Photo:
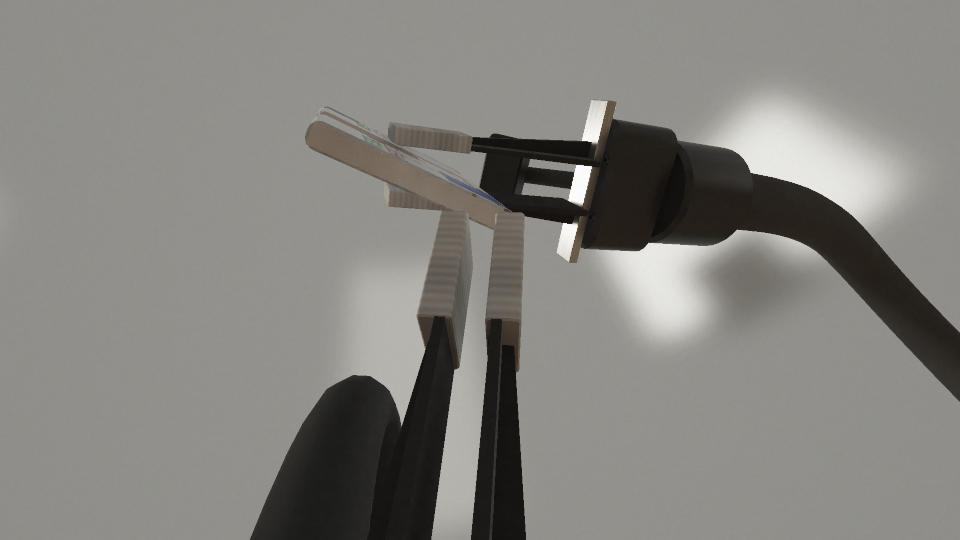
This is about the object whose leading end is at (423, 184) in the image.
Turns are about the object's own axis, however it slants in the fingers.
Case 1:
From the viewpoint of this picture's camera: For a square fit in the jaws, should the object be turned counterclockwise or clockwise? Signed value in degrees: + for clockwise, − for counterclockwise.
-19
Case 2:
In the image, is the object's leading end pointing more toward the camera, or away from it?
toward
